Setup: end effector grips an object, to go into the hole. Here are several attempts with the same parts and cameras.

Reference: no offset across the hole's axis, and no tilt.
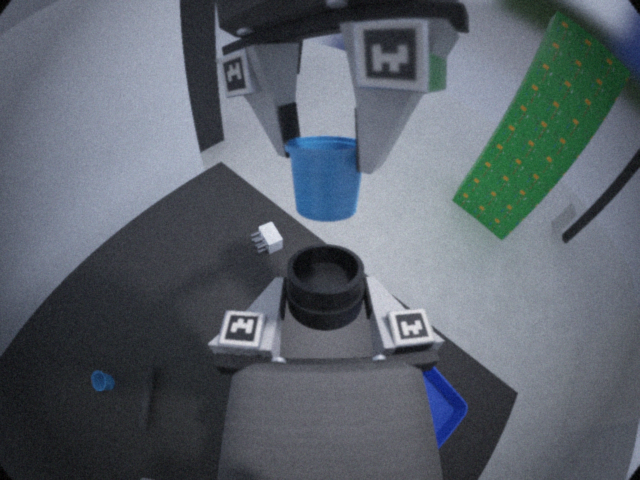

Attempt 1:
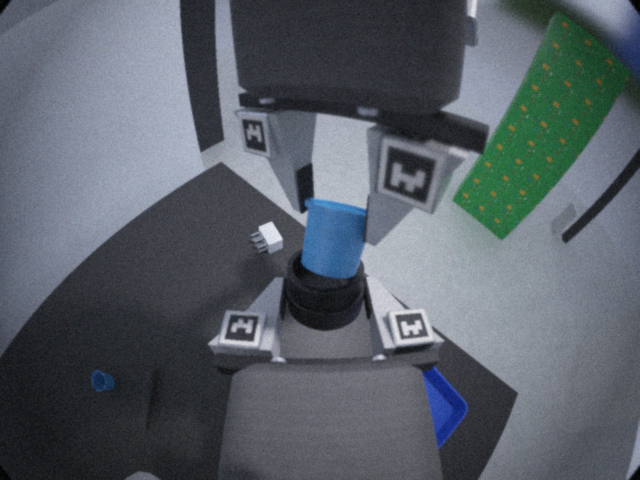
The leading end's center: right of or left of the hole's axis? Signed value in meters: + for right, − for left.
+0.002

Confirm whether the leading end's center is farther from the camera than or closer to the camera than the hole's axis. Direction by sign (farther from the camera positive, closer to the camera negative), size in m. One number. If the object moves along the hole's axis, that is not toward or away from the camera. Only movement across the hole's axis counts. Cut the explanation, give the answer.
-0.006

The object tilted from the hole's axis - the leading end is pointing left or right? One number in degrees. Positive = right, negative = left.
-10.5
